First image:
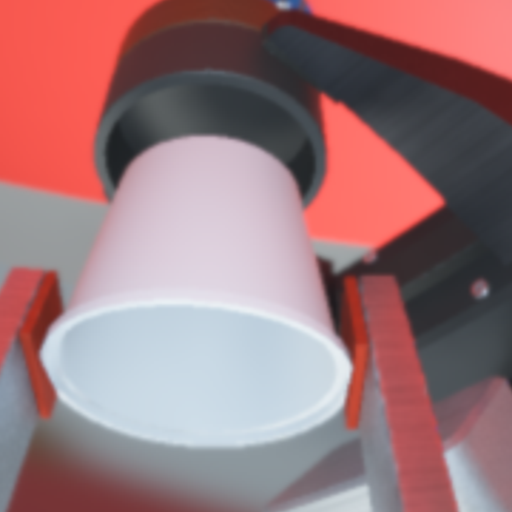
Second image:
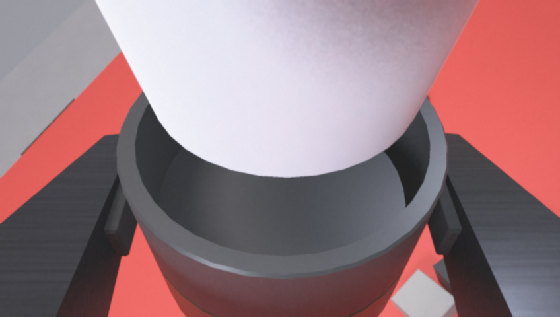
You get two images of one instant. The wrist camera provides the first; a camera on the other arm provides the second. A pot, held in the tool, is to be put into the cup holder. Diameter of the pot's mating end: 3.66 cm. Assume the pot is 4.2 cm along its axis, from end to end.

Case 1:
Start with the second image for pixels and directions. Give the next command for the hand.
It's lined up and straight, so guide it straight in.
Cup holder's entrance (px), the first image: [209, 168]
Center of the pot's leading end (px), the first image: [209, 203]
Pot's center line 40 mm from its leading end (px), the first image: [196, 377]
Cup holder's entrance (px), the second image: [282, 125]
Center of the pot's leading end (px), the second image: [285, 73]
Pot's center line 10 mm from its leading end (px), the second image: [286, 7]
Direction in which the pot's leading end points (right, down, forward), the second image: [0.00, 0.66, 0.76]
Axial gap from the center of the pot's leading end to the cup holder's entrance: 10.4 mm
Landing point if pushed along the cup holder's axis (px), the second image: [284, 127]
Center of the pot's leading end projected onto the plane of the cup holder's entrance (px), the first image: [212, 168]
